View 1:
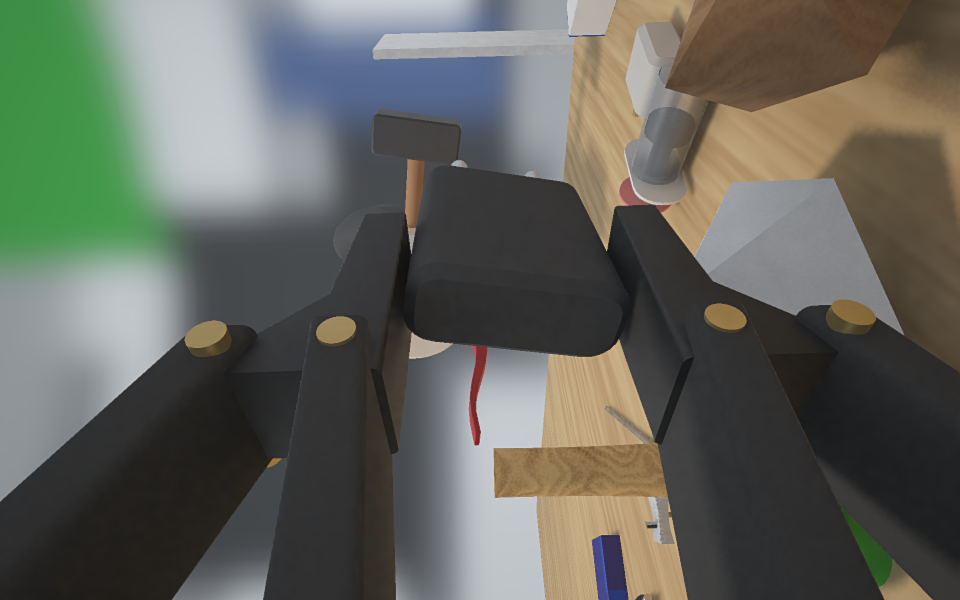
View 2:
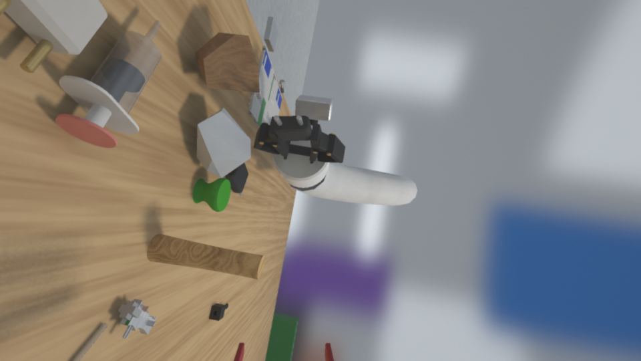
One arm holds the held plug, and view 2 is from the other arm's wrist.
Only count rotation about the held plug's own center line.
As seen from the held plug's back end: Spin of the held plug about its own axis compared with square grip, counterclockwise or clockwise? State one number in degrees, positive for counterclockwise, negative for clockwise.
-10

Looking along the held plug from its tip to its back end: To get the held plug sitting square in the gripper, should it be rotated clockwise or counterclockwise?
clockwise

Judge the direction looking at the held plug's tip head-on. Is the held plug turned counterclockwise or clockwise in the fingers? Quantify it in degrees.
10 degrees counterclockwise

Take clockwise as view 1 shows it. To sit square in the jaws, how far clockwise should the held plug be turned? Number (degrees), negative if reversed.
-10
